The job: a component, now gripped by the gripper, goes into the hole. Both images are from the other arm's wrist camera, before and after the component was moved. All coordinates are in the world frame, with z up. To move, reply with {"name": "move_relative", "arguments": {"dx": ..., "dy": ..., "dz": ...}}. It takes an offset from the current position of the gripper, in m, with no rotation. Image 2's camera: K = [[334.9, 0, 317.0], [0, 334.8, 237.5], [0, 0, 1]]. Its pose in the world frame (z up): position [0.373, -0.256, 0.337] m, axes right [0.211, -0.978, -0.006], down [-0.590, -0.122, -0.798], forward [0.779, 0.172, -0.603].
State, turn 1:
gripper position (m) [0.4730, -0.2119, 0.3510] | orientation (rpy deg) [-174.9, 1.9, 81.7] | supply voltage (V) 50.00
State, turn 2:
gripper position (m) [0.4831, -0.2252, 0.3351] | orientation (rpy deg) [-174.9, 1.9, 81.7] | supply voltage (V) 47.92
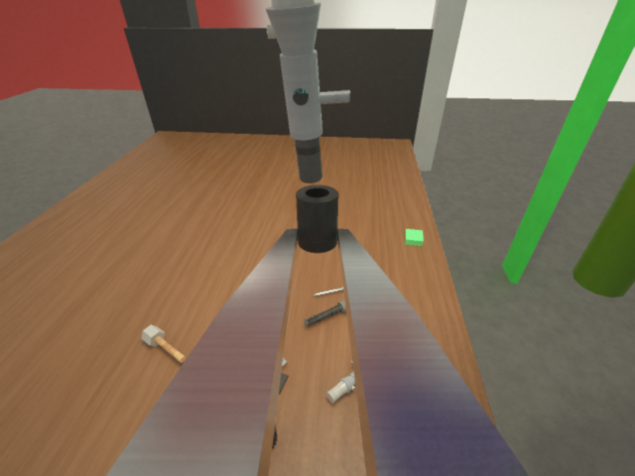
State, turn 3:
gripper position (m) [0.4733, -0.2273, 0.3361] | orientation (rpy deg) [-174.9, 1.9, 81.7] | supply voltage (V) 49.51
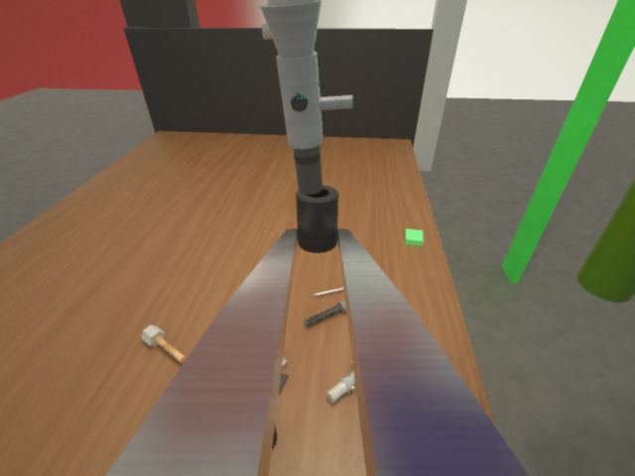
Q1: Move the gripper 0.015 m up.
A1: {"name": "move_relative", "arguments": {"dx": 0.0000, "dy": 0.0000, "dz": 0.0150}}
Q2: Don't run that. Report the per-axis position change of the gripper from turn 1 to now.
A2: [0.0003, -0.0154, -0.0149]
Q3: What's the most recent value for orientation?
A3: [-174.9, 1.9, 81.7]
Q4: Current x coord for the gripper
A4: 0.4733 m
